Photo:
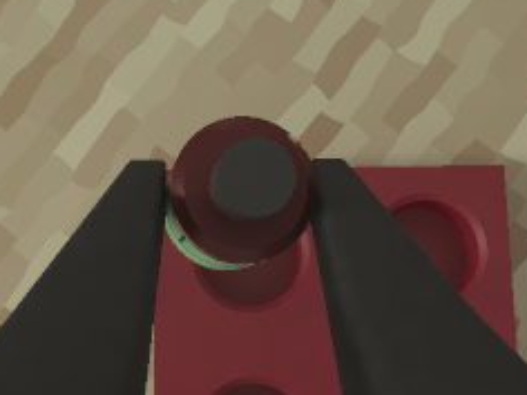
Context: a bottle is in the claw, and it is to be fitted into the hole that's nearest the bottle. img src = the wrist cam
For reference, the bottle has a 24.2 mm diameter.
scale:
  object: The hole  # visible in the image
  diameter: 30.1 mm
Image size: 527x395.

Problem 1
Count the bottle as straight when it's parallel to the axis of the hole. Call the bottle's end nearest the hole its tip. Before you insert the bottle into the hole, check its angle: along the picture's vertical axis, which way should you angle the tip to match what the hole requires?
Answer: Down
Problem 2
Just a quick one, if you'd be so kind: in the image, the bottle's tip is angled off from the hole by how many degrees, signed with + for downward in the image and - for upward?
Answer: -3°
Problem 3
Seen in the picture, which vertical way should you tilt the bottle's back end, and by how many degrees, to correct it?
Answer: Up, 3°
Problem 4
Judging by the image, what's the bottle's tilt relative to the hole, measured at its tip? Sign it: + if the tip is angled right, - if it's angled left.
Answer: -6°
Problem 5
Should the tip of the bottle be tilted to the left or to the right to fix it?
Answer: The tip should be tilted to the right.
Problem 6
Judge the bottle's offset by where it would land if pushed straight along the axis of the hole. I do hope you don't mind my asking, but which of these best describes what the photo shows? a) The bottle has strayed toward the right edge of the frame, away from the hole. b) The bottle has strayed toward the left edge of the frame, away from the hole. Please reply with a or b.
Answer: b
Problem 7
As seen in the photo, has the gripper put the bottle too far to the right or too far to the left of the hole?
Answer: It has put it too far to the left.
